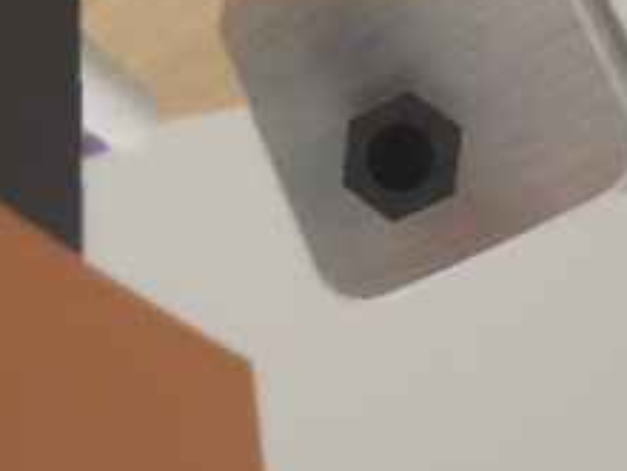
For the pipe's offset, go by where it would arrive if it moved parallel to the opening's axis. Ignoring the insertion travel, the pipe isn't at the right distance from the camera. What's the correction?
Bring it closer to the camera.
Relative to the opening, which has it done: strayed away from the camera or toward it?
away
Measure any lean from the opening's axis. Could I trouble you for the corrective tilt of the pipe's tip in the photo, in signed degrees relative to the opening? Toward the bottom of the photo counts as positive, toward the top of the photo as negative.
-31°
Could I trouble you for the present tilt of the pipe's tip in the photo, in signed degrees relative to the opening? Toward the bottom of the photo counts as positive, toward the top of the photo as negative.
+31°
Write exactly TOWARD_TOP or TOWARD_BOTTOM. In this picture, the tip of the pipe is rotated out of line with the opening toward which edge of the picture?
TOWARD_BOTTOM
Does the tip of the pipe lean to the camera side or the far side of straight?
It leans to the camera side, by 8°.
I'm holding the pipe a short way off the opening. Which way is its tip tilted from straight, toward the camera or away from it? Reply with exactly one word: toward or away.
toward
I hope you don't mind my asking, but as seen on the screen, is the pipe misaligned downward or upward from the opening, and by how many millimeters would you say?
Upward, 10.4 mm
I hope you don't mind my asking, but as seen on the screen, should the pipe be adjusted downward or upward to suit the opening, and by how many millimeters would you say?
Downward, 10.4 mm
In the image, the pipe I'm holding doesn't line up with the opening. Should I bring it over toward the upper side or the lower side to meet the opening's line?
lower
